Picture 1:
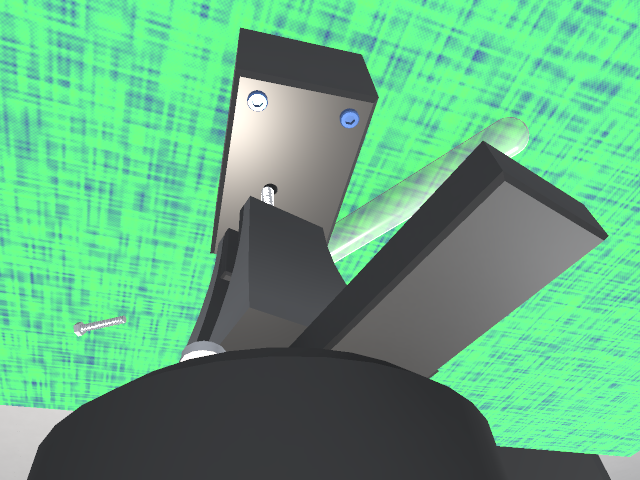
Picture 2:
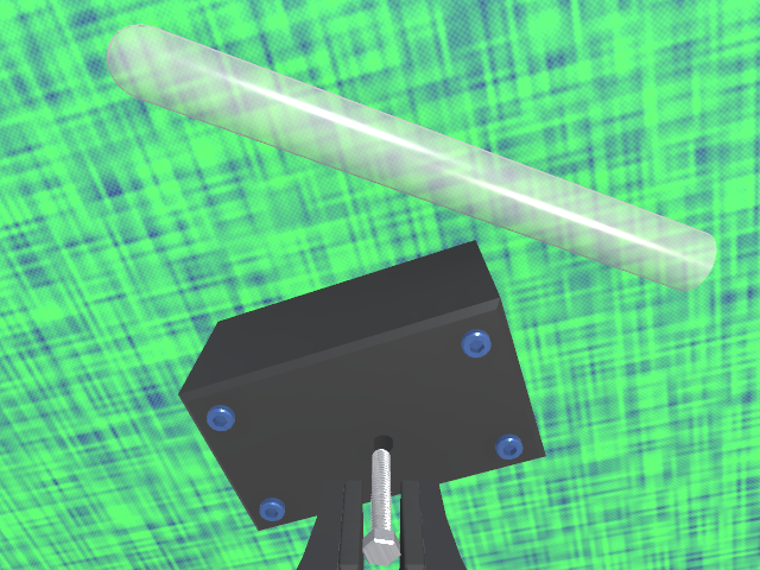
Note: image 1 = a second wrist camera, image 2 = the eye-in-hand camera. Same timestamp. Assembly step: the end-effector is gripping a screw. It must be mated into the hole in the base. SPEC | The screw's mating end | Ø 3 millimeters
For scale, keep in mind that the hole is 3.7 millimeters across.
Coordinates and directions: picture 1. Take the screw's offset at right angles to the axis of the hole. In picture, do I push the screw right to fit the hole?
Yes
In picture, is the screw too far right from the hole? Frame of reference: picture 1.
No
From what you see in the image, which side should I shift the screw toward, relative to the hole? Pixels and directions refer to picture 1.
The right
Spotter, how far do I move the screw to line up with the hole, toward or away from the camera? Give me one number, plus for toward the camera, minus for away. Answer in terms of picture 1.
-0.8 mm
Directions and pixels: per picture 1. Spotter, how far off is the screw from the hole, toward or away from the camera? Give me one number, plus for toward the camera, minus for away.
+0.8 mm
